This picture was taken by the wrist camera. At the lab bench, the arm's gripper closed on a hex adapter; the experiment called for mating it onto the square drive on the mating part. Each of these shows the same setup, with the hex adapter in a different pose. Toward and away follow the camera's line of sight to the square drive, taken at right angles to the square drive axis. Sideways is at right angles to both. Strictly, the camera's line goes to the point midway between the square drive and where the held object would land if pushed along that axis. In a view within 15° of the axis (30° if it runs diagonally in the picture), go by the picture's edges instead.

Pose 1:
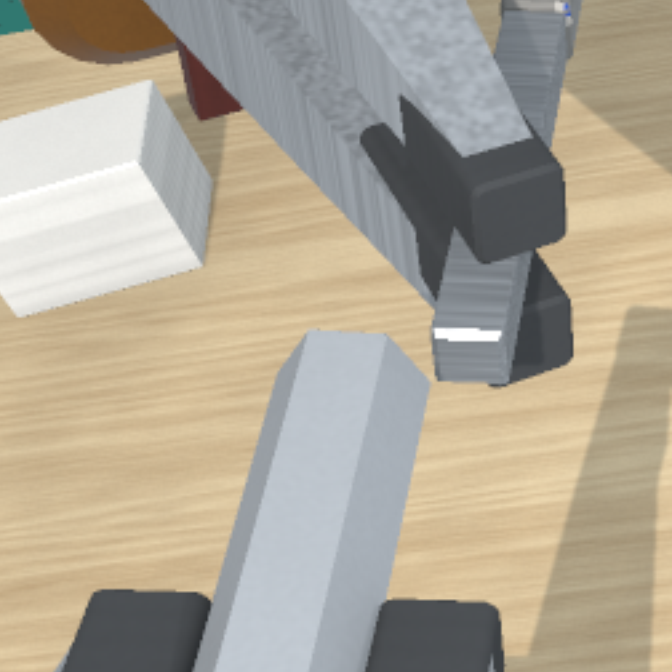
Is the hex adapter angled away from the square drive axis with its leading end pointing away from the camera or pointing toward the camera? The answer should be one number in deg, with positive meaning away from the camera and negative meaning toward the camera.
-3
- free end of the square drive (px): (468, 361)
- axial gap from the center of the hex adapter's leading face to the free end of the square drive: 2.5 mm

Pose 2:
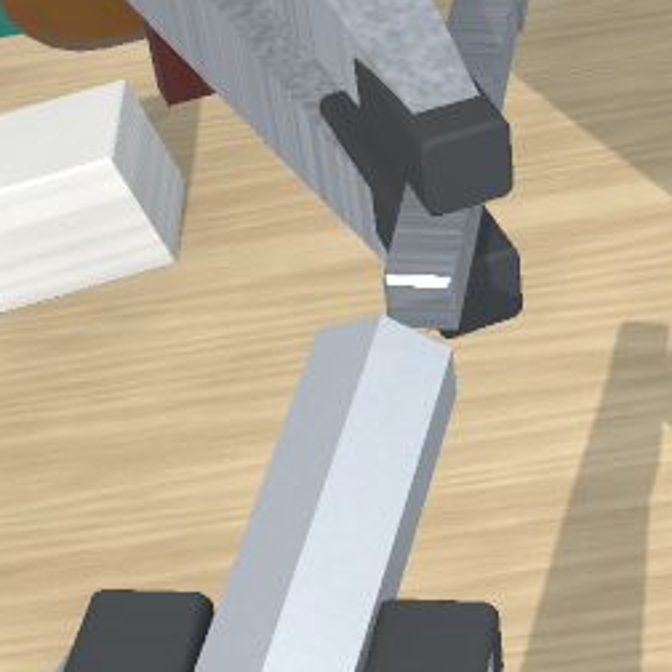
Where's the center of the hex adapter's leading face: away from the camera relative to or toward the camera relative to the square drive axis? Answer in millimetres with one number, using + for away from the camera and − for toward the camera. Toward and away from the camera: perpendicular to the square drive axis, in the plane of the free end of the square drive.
-5.6
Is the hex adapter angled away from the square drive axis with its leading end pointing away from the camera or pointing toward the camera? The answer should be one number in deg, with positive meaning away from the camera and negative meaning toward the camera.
-12
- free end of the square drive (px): (419, 307)
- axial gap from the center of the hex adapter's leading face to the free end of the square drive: 12.9 mm

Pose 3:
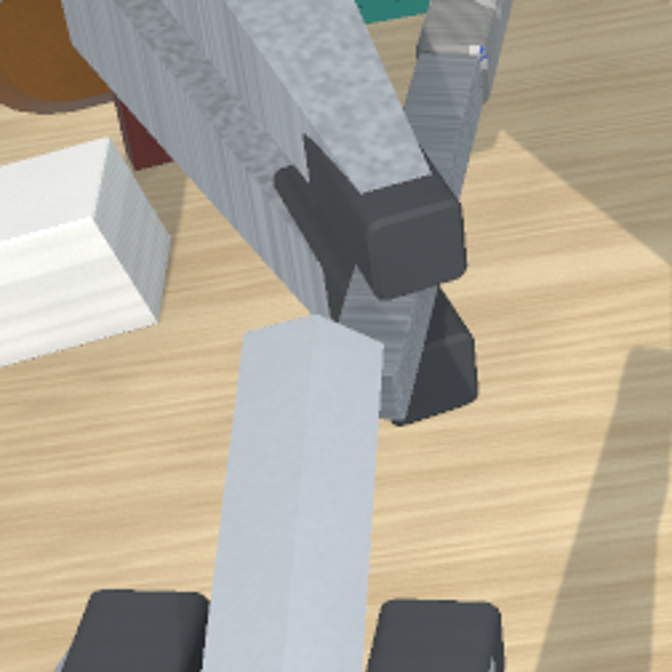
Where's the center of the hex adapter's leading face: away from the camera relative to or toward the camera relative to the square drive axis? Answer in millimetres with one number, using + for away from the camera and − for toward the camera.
-4.0
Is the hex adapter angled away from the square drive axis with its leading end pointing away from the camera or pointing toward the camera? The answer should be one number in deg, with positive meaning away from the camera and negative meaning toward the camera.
-8
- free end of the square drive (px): (364, 397)
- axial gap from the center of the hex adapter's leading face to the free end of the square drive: 1.3 mm

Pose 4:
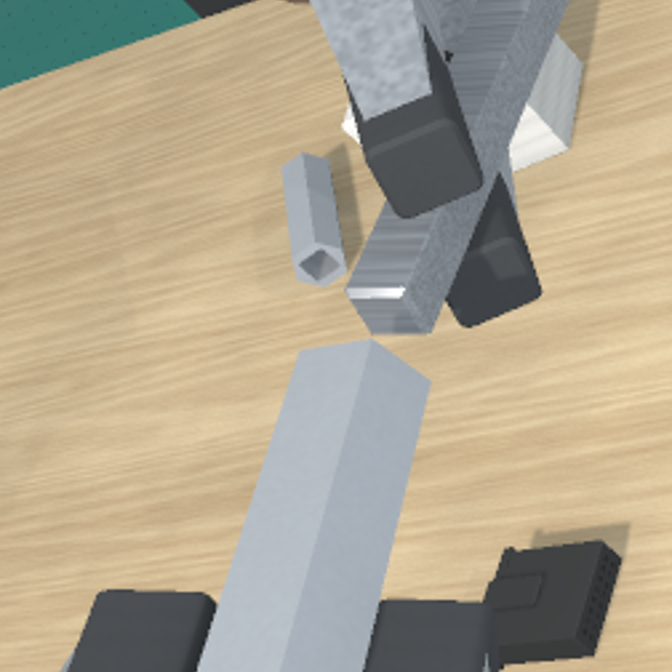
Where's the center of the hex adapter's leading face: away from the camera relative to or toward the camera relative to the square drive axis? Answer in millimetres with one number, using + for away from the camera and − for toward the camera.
-3.3
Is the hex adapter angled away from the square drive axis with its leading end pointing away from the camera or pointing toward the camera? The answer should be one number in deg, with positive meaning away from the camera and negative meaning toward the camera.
13
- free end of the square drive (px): (386, 316)
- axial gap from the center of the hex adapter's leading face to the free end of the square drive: 10.3 mm

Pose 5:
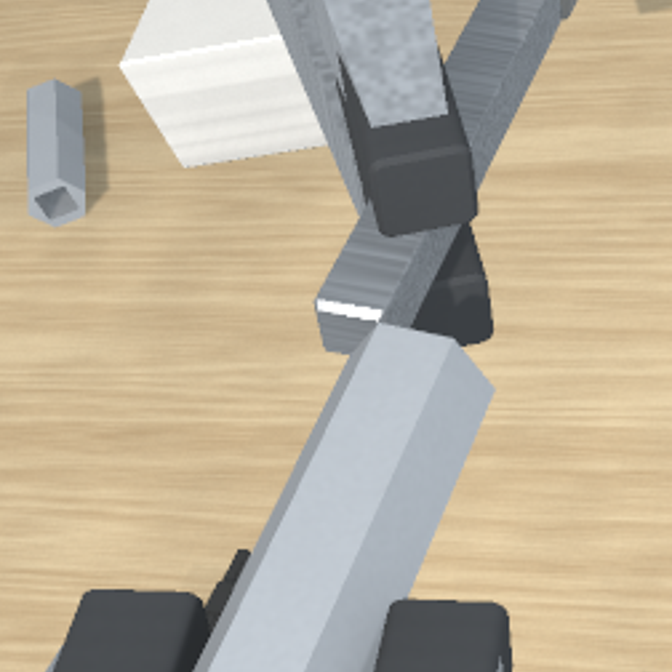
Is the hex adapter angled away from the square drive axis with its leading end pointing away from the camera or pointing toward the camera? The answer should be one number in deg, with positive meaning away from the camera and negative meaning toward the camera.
-3
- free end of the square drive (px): (351, 336)
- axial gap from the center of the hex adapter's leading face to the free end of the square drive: 1.5 mm

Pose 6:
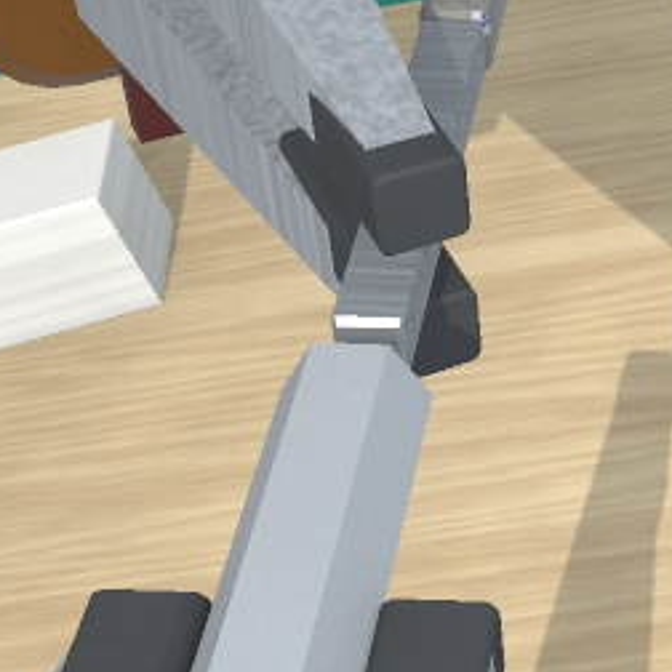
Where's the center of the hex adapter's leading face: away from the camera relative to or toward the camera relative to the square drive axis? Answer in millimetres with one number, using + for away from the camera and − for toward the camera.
0.0
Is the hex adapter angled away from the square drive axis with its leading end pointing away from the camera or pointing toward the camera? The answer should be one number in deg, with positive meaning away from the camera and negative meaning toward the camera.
0
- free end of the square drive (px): (369, 349)
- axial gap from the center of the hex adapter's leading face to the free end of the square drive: 5.2 mm

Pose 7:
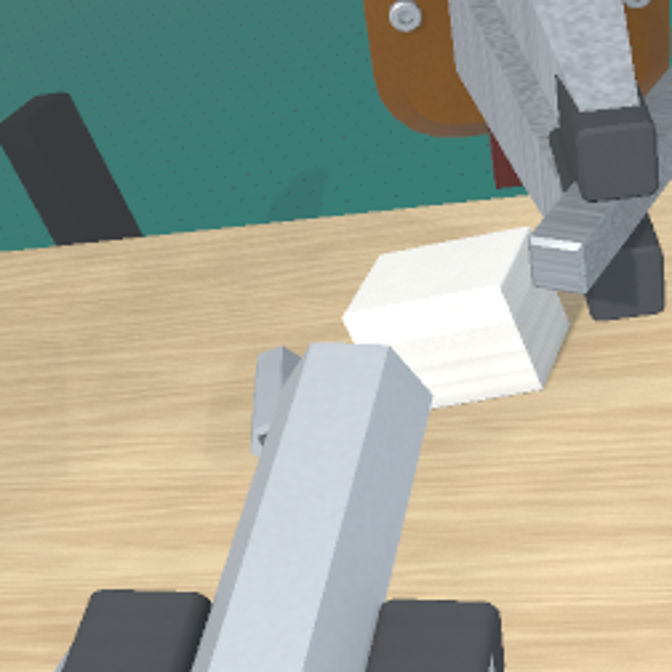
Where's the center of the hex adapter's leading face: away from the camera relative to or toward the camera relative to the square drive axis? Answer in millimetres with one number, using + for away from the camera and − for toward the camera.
-9.4
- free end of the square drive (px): (555, 268)
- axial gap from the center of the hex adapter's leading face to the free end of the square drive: 41.2 mm

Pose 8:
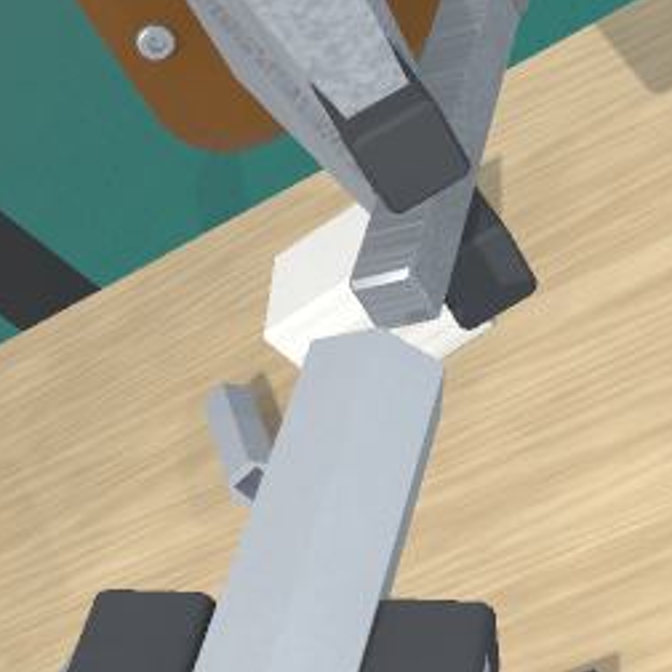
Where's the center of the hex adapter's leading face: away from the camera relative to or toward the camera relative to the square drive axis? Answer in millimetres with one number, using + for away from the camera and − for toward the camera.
-3.3
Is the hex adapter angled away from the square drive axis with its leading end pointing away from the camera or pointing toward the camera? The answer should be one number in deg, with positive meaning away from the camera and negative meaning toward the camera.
-3
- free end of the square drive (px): (393, 304)
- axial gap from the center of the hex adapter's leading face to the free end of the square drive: 11.9 mm
